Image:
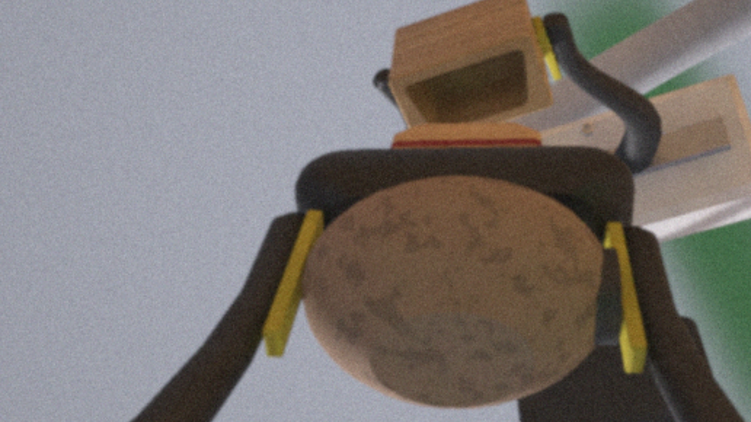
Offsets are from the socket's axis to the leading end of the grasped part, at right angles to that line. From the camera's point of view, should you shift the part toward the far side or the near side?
The far side
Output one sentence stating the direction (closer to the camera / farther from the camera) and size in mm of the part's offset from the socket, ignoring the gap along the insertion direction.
The part is 2.6 mm closer to the camera.
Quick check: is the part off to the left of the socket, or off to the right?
It's off to the left.
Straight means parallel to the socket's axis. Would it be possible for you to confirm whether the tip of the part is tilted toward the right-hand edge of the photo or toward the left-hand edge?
It is tilted toward the right-hand edge.
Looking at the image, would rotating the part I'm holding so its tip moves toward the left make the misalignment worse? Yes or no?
No
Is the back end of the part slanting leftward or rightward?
It slants leftward.
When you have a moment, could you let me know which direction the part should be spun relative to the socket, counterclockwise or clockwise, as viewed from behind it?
Counterclockwise
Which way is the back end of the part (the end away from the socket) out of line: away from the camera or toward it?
Toward it
